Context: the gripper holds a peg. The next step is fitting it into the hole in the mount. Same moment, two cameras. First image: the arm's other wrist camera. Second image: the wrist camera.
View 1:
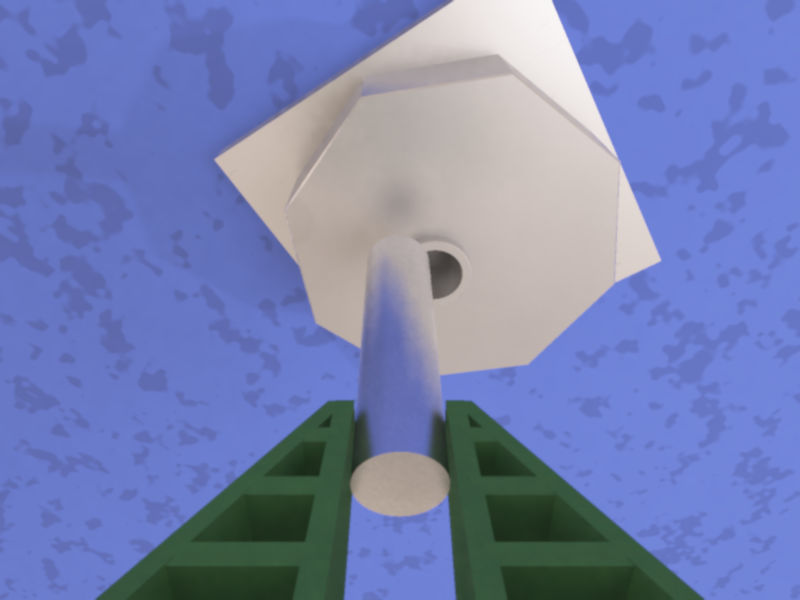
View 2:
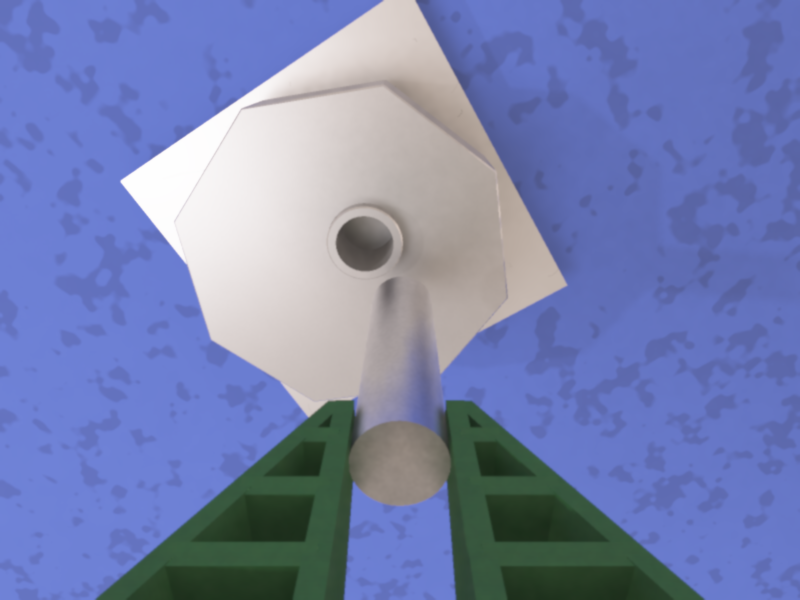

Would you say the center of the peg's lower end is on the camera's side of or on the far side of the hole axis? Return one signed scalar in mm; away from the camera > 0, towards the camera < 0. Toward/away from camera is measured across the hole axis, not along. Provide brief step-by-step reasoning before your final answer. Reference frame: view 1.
View 1: tip at (397, 263), hole at (434, 275)
View 2: tip at (401, 304), hole at (364, 244)
Let g be the gap along the axis, d the offset away from view 1's camera, and s the offset to the right in view 1
s ≈ -9.3 mm
In view 1 it looks -4.0 mm out along the axis: 0.5 g + 0.87 d + 0.05 s = -4.0
In view 2 it looks 13.3 mm out along the axis: 0.31 g - 0.92 d + 0.25 s = 13.3
Solving: g = 14.2 mm, d = -12.2 mm
Answer: -12.2
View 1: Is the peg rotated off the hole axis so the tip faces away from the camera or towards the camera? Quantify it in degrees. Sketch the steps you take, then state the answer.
If it were straight, the peg would be seen about 28° from end-on
It's seen about 31° from end-on
Its back end leans 31 - 28 = 3° away from the camera, so its tip points towards the camera
Answer: Towards, 3°
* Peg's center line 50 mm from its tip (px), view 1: (399, 408)
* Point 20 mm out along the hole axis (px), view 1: (438, 315)
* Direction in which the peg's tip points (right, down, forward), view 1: [-0.01, -0.57, 0.82]
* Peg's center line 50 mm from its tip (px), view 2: (400, 407)
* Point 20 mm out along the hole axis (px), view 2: (359, 269)
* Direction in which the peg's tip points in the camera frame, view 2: [0.01, -0.35, 0.94]
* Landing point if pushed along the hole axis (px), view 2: (401, 284)
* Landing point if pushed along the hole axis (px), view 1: (397, 237)
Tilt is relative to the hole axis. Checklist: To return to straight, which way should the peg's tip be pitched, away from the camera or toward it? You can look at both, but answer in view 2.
The tip should be pitched 2° toward the camera.
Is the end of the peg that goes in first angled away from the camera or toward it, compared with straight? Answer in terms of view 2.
away
